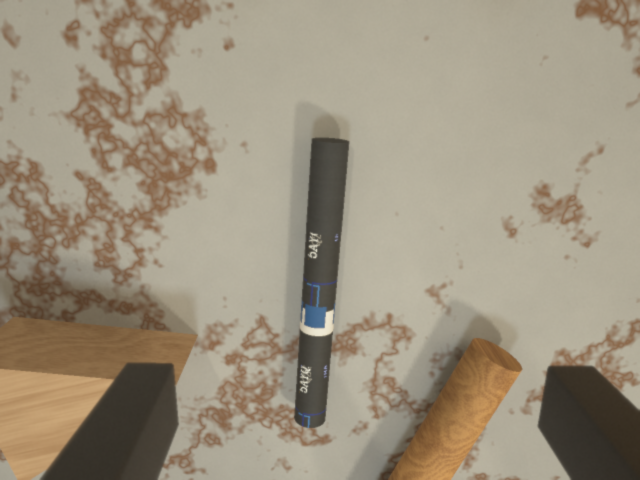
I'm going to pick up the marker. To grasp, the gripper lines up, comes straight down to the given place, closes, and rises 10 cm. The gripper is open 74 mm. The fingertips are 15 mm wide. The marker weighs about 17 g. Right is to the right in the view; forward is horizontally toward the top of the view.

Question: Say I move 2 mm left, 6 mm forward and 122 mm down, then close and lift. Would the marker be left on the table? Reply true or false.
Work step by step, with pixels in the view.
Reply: Open fingertips: [242, 210] and [418, 212]
Their height above the table: 19 mm
Way in: clear.
Between the pads: nothing. They close 3 mm short of it.
Answer: true
